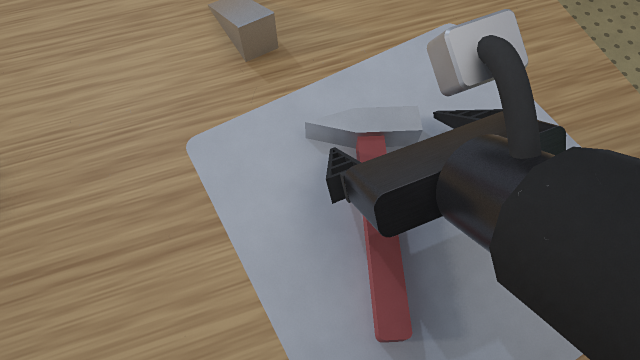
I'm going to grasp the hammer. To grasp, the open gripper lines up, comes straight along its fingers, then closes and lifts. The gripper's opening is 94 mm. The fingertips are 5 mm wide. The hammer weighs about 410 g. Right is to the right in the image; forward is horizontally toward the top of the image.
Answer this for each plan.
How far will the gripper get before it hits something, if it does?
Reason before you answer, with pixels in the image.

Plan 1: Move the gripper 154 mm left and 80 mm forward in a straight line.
Path of the gripper's tip: (385, 132) to (217, 60)
Height above the table: 13 mm to 13 mm
After 24 mm, a finger hits the hammer at (415, 111).
Answer: About 24 mm
